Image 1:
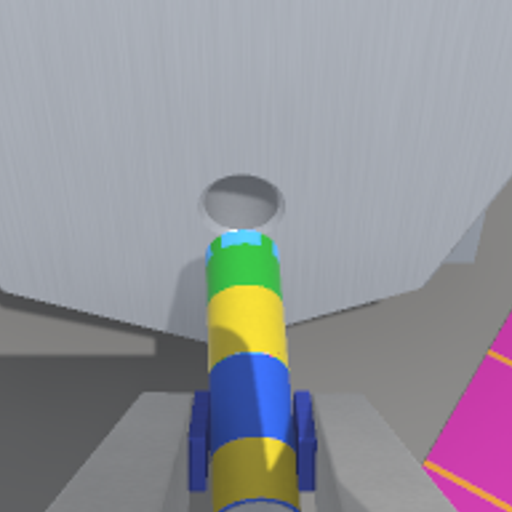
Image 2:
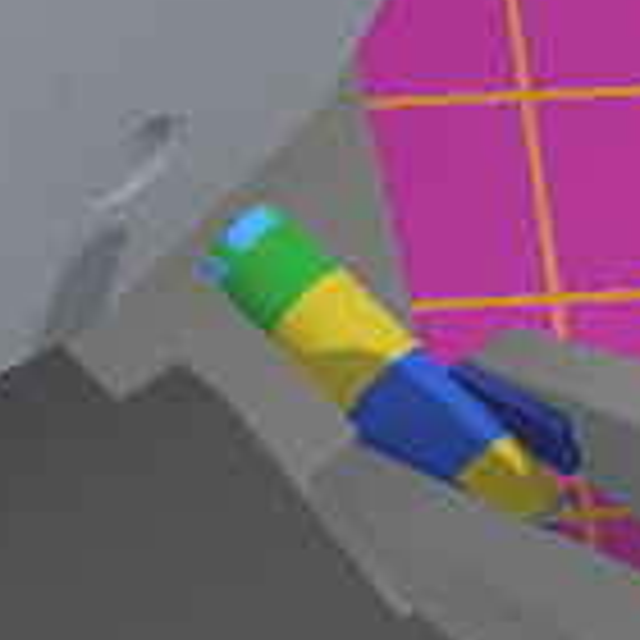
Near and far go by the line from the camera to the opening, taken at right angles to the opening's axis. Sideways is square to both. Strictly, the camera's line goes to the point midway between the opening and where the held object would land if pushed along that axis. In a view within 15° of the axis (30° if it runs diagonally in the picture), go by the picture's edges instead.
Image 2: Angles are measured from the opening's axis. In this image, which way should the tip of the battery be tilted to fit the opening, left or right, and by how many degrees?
Right, 2 degrees

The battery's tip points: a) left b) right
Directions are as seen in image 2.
a

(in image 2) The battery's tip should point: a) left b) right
b

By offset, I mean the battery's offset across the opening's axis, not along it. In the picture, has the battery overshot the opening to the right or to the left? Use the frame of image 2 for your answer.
It has overshot to the right.

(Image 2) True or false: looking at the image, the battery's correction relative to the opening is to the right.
False

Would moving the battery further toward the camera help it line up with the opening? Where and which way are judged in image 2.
No

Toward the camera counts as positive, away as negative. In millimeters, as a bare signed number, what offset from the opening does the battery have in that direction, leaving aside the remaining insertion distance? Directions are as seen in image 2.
6
